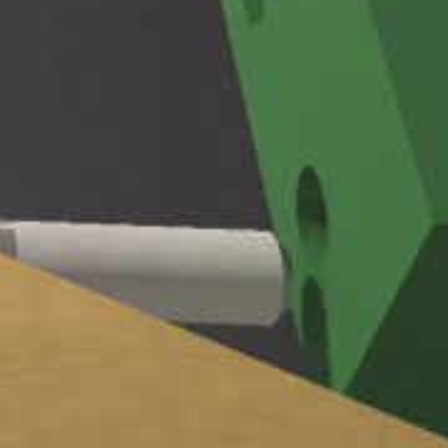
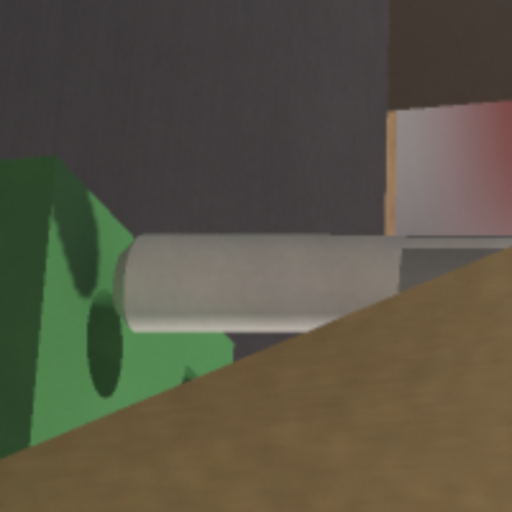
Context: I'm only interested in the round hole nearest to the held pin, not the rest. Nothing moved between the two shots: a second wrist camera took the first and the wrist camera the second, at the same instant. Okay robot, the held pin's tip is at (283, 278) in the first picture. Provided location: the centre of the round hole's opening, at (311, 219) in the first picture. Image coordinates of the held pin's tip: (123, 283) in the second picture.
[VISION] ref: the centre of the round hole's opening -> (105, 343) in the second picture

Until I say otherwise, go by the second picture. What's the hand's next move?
Swing the held pin's rear end 5° toward the top of the picture, pivoting on its tip. Move the held pin 4 mm toward the bottom of the picture and 2 mm further from the camera. Then guide it straight in.
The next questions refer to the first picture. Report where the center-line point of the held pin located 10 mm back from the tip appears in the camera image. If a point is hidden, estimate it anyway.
(137, 272)
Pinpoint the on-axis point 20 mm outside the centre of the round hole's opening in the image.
(17, 226)
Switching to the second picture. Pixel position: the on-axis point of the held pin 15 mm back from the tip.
(348, 282)
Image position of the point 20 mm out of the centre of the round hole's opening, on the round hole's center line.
(402, 314)
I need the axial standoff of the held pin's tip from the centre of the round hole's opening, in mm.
2 mm
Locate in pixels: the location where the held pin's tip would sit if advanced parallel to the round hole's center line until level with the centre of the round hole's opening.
(94, 285)
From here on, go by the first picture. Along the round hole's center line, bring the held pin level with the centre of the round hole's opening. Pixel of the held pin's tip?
(311, 278)
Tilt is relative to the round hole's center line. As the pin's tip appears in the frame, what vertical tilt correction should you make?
Tip tilted up
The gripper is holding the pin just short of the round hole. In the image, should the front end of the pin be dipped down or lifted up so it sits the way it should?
up
